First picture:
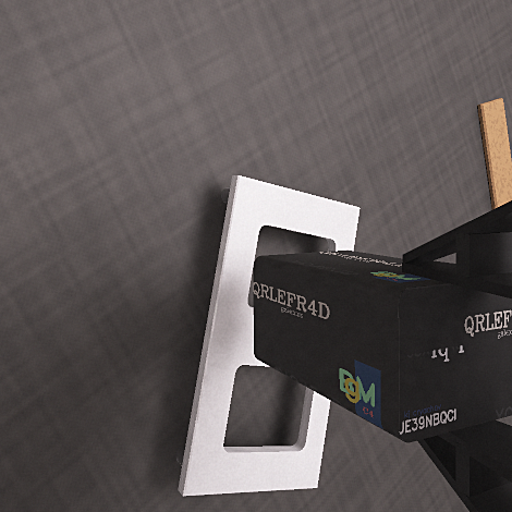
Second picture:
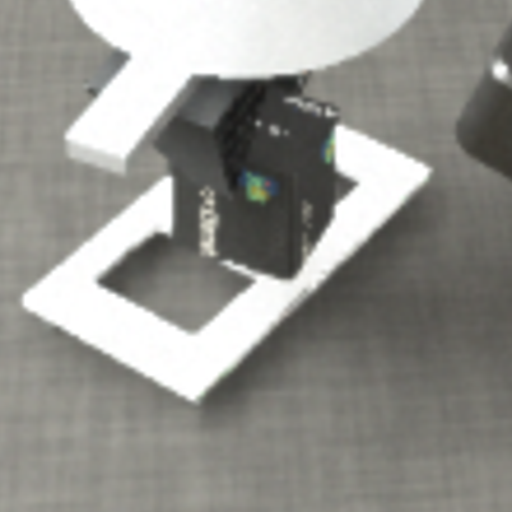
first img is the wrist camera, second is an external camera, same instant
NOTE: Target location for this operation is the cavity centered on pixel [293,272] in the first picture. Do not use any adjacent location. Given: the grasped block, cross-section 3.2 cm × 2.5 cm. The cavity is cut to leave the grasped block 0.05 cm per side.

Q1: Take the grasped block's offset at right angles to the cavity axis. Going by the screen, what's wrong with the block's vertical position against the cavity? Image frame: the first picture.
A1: It's low
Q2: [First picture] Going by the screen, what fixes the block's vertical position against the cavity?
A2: Bring it higher
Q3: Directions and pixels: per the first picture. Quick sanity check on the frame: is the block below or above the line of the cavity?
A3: Below
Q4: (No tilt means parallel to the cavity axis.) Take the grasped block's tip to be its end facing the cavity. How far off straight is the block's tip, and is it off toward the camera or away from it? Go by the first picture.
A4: 2°, away from the camera
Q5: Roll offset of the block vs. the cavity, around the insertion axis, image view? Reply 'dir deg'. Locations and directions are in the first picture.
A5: ccw 12
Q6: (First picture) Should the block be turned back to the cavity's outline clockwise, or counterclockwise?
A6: clockwise
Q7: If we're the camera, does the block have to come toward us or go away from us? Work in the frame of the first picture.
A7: away from us
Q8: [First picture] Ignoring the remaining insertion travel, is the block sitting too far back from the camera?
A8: No.
